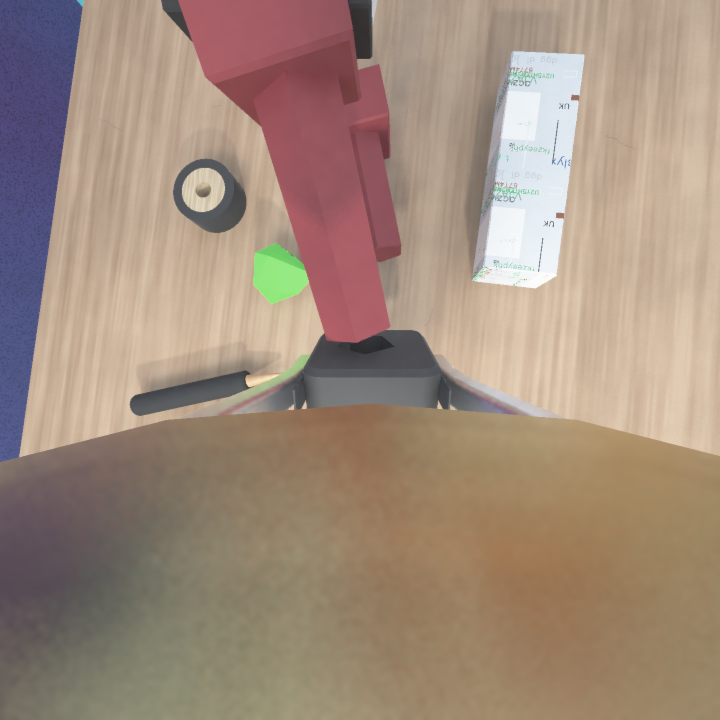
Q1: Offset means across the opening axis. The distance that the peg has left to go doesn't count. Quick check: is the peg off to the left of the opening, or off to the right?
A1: It's off to the left.

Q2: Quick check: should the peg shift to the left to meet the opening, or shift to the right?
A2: It should shift to the right.

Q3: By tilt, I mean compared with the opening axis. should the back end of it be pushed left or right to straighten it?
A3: right

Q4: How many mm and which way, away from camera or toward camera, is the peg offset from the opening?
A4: 10.8 mm toward the camera.

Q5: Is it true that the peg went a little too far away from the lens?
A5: No
